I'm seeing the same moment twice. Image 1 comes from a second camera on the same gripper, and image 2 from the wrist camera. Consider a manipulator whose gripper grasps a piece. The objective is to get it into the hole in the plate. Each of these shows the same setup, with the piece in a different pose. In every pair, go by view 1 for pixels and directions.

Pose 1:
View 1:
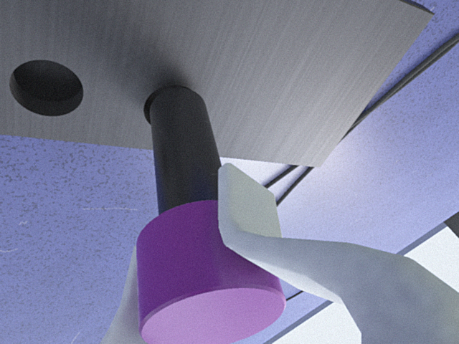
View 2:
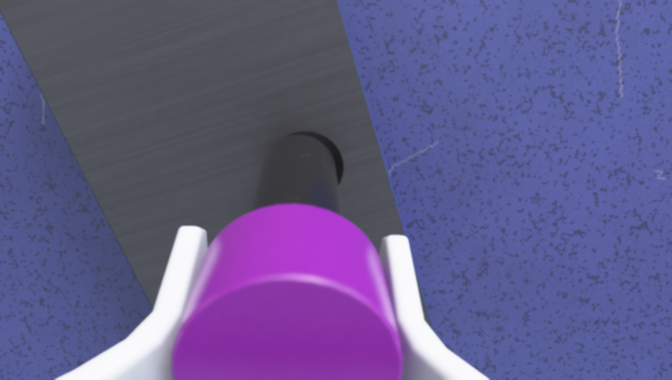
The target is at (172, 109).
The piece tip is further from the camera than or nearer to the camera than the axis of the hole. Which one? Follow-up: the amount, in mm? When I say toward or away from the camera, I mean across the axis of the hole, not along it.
0.9 mm nearer

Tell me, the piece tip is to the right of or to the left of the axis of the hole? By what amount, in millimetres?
1.6 mm right

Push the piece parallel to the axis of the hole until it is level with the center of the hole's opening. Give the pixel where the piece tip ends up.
(177, 106)

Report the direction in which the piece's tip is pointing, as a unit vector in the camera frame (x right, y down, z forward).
[-0.20, -0.71, 0.67]

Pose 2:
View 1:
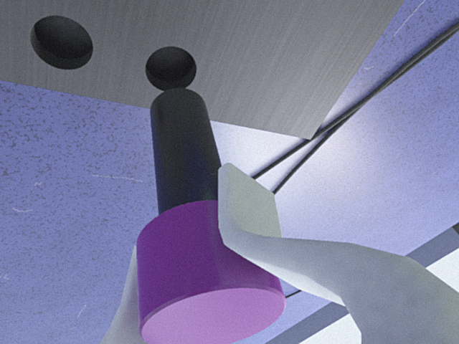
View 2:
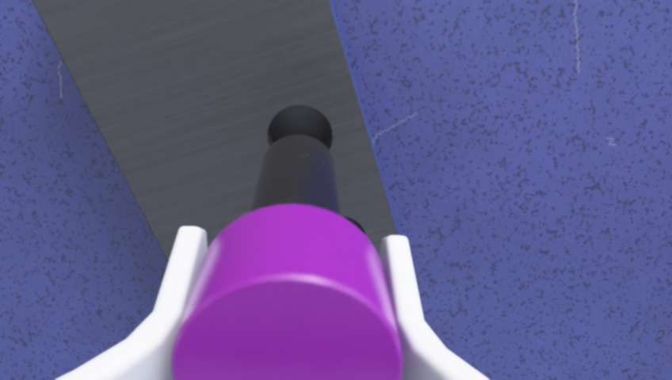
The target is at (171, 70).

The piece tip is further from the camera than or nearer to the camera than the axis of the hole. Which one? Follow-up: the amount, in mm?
0.0 mm

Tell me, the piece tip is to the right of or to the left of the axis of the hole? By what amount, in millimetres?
0.0 mm

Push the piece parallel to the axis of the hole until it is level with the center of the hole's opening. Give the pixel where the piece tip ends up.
(171, 70)

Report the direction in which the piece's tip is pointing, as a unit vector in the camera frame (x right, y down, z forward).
[-0.20, -0.71, 0.67]

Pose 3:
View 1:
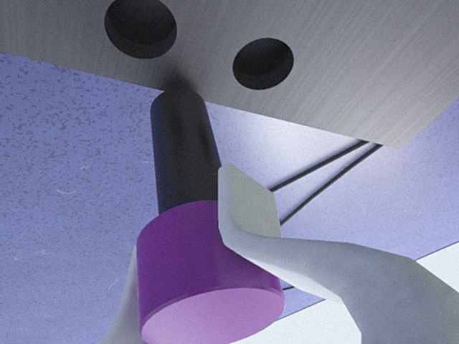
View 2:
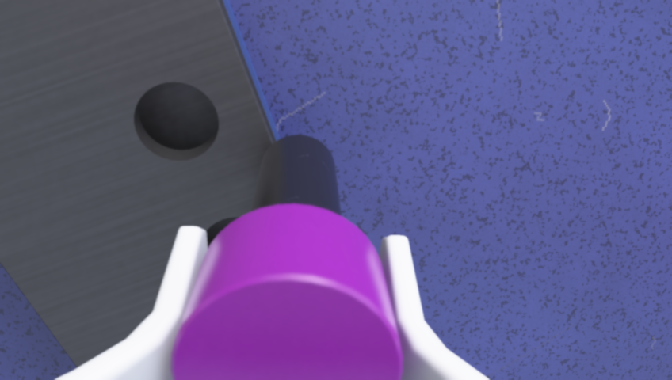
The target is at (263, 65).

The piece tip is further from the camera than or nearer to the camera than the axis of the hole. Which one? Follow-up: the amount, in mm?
10.5 mm further

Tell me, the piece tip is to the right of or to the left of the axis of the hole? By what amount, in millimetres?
27.7 mm left

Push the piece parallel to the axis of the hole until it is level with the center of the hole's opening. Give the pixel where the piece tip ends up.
(178, 104)

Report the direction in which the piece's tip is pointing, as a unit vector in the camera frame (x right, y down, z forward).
[-0.20, -0.71, 0.67]
